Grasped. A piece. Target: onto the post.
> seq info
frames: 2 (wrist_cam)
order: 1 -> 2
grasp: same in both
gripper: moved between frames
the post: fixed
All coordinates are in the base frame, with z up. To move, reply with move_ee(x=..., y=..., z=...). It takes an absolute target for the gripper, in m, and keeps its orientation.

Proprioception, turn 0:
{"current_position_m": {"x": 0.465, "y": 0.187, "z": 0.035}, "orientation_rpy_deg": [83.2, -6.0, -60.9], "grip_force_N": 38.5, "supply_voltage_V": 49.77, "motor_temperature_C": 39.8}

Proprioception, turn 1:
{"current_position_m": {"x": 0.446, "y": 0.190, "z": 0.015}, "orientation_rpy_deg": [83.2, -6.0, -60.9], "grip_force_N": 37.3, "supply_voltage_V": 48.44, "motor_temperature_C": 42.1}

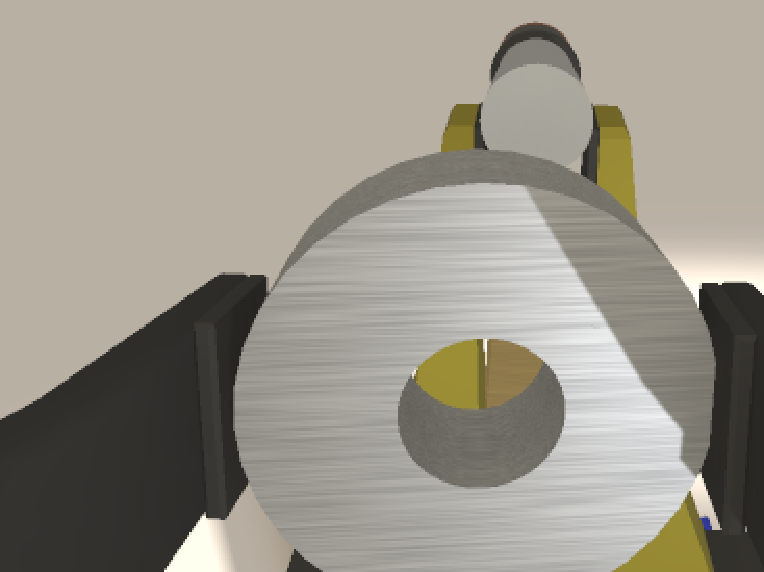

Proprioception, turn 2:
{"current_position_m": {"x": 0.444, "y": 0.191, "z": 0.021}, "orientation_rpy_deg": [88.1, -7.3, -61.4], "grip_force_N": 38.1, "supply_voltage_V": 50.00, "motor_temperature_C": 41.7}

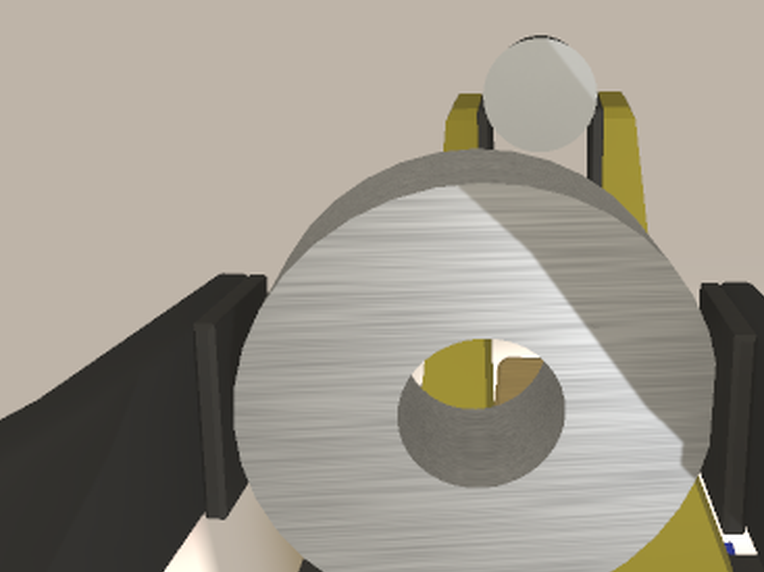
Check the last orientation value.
[88.1, -7.3, -61.4]
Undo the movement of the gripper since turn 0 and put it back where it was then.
move_ee(x=0.465, y=0.187, z=0.035)
